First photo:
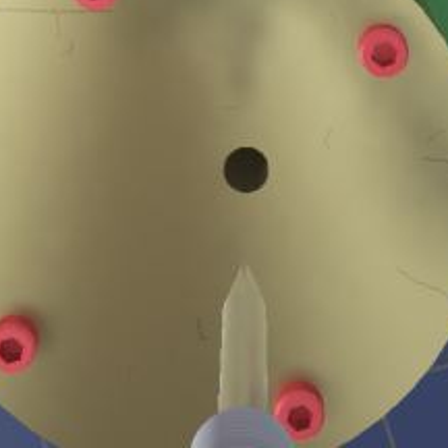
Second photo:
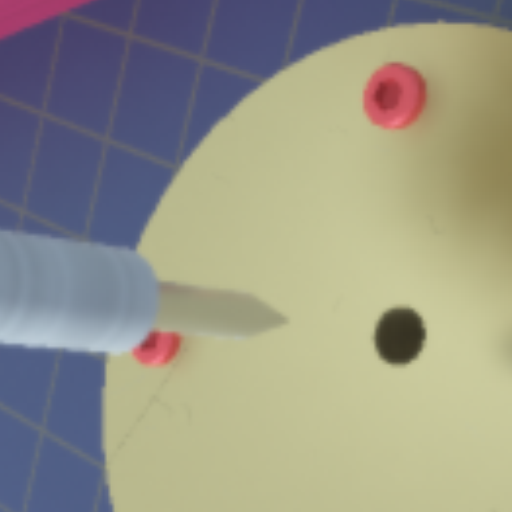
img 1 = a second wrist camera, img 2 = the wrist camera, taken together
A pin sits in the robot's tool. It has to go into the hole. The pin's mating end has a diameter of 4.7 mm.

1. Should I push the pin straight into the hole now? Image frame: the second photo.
Yes. It's lined up and straight, so push it straight in.
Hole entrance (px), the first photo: x=246, y=169
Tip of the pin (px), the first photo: x=245, y=266
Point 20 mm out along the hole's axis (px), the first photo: x=244, y=268
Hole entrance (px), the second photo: x=399, y=335
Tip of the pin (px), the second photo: x=286, y=320
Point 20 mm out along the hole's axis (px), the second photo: x=286, y=322
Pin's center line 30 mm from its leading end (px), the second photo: x=82, y=296
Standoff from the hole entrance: 19.9 mm
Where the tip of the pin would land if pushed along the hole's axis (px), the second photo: x=398, y=334
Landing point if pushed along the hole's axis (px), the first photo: x=246, y=168
